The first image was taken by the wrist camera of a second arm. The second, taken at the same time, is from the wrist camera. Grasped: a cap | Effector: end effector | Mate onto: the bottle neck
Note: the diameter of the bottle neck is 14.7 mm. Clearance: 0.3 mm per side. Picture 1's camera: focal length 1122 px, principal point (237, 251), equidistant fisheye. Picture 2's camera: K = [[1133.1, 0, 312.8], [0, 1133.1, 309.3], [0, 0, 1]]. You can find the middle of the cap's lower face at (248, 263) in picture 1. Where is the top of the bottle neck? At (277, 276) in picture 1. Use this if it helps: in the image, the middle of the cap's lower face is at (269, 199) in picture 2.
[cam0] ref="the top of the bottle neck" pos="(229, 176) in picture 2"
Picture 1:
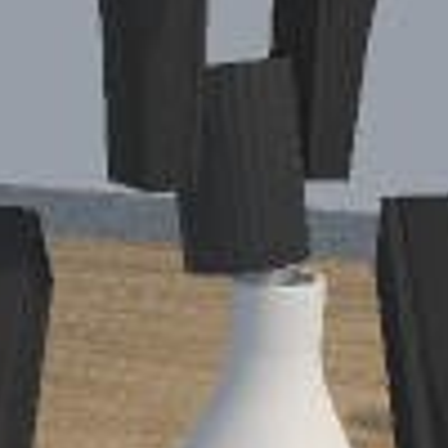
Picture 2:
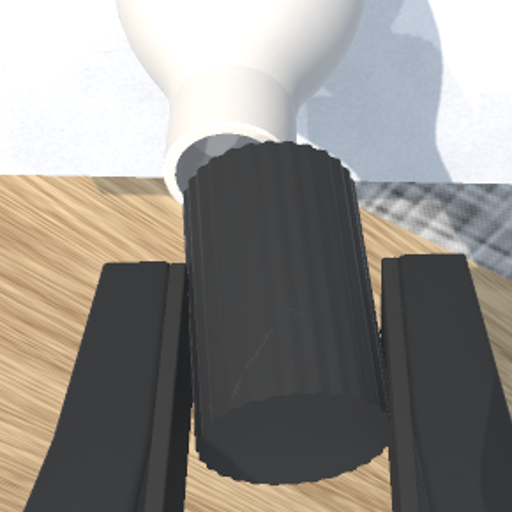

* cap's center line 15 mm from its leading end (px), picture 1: (236, 164)
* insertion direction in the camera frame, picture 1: [-0.05, 0.97, 0.22]
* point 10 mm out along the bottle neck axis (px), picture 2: (226, 239)
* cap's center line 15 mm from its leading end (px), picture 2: (281, 312)
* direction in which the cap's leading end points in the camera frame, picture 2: [-0.10, -0.83, 0.55]
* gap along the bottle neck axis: 1.9 mm
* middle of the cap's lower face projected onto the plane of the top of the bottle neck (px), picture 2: (269, 188)
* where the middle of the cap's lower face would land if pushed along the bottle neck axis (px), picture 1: (247, 276)
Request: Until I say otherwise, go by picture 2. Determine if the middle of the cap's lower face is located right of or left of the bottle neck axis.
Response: right
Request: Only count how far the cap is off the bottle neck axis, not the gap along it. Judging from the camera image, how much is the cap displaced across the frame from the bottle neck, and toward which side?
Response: 4.5 mm toward the right
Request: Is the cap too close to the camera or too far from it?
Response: Too far
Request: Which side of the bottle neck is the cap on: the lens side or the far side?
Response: the far side
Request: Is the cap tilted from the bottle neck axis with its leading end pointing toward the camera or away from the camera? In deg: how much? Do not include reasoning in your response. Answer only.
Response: 9 degrees toward
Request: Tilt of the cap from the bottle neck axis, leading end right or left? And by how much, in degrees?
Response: 6 degrees left
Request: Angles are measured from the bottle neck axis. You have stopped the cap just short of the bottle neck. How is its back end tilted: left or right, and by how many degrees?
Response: Right, 6°
